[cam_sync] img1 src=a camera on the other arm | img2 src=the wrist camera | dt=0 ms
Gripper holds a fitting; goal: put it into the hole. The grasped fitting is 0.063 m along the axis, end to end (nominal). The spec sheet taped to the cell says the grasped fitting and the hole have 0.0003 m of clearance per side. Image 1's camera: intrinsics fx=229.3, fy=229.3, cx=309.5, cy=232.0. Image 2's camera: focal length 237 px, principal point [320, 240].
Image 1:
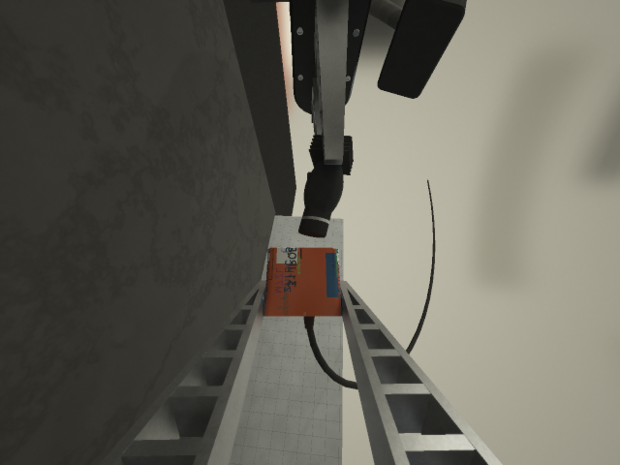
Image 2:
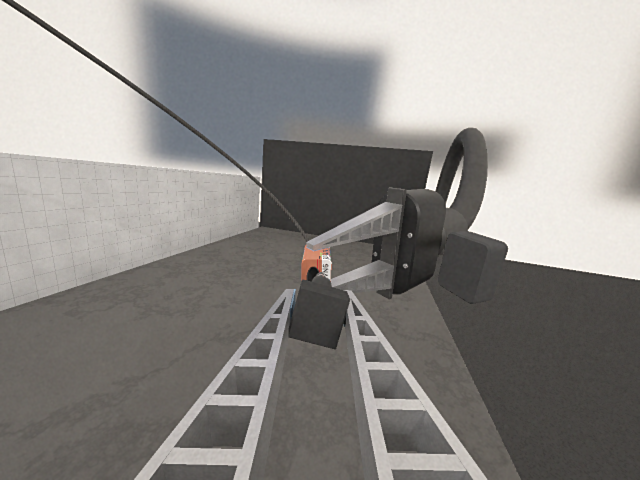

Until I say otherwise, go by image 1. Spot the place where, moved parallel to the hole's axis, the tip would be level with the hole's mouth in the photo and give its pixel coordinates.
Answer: [311, 251]
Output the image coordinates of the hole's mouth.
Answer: [309, 253]
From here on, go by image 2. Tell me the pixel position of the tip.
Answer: [318, 283]
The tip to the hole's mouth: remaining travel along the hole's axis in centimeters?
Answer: 1.01 cm
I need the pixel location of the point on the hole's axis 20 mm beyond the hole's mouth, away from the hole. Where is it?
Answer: [312, 292]
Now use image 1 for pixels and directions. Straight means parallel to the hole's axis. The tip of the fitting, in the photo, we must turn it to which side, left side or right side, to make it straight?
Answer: right
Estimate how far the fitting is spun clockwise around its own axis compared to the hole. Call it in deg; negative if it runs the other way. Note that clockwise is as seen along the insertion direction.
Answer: 14
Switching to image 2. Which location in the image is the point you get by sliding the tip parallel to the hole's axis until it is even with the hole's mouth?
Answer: [318, 276]
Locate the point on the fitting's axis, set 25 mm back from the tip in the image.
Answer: [318, 293]
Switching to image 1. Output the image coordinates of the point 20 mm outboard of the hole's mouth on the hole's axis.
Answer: [309, 221]
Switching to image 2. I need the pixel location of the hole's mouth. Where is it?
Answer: [313, 278]
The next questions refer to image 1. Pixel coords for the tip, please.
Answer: [311, 234]
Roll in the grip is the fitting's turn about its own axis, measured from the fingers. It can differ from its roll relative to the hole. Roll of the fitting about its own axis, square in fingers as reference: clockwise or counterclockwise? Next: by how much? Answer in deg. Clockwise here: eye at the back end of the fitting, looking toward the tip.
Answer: clockwise, 14°
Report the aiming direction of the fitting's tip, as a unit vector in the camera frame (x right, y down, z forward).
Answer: [-0.24, 0.91, -0.33]
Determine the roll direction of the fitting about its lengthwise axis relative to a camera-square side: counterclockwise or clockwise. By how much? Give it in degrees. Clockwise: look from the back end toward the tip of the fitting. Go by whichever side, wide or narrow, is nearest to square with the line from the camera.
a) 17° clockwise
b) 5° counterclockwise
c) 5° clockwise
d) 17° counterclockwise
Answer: a
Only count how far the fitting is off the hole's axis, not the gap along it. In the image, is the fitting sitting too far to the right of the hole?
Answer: Yes
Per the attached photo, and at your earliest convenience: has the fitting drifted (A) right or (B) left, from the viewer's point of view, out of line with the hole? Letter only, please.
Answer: A
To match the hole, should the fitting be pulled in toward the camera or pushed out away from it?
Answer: Pushed out
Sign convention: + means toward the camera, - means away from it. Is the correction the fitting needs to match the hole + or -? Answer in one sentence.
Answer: The correction is -.
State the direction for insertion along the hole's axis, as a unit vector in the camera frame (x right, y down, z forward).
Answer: [0.00, 0.94, -0.34]
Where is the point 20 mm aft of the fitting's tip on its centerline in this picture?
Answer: [319, 204]
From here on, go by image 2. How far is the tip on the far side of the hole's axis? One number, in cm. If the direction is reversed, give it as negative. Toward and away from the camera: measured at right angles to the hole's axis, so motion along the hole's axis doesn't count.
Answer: -0.15
